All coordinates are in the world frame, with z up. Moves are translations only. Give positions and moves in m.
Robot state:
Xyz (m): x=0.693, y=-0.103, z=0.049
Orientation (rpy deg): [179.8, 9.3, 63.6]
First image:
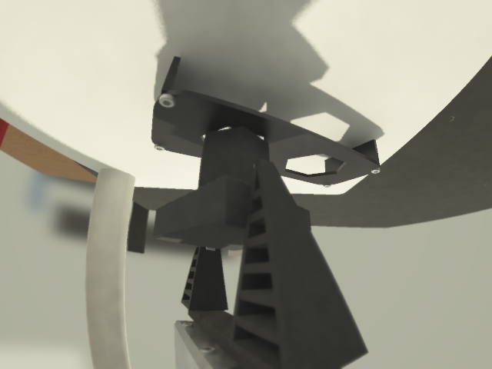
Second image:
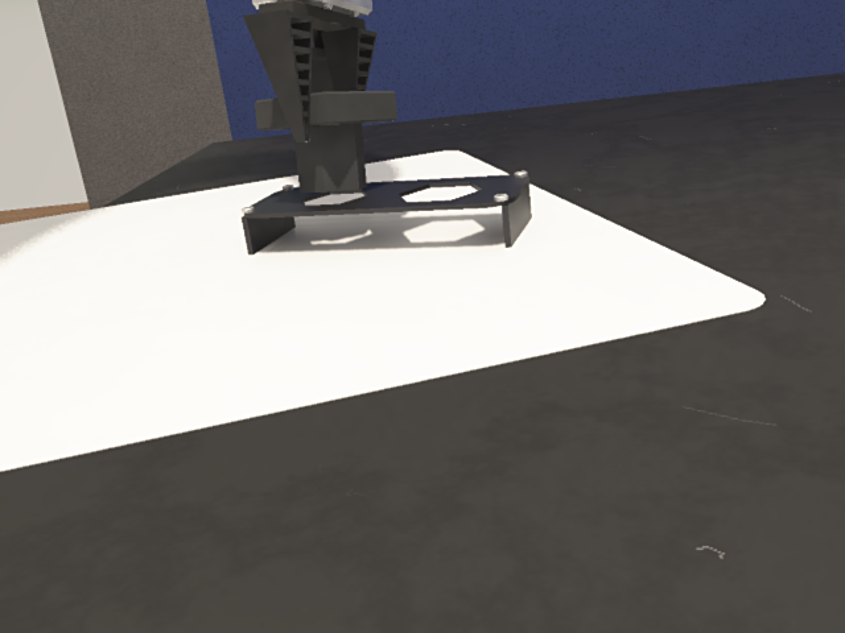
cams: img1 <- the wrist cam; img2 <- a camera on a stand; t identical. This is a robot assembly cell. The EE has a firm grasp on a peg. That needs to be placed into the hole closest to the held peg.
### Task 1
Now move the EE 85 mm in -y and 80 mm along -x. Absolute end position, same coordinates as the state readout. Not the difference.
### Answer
x=0.613, y=-0.188, z=0.049

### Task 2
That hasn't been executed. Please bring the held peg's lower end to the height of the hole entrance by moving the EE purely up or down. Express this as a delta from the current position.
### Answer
x=0.000, y=0.000, z=-0.003
